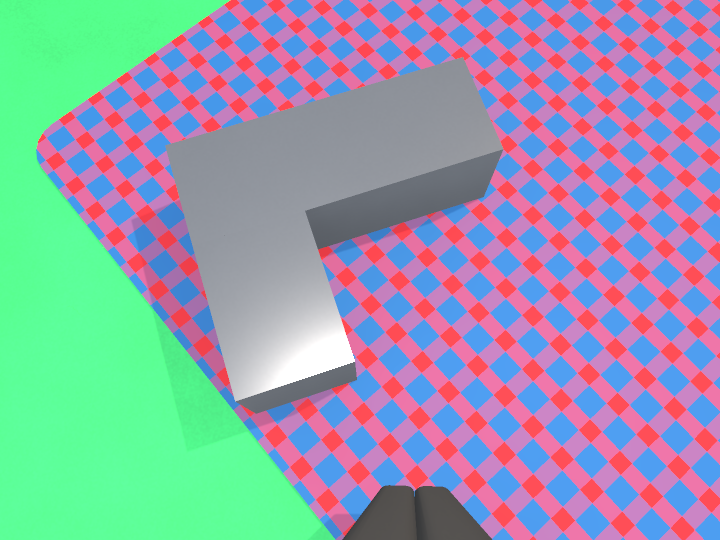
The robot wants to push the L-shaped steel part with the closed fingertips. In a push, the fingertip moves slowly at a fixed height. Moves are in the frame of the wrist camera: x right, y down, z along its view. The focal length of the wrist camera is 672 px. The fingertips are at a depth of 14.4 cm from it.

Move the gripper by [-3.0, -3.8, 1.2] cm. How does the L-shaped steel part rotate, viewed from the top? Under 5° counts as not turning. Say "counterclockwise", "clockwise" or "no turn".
clockwise
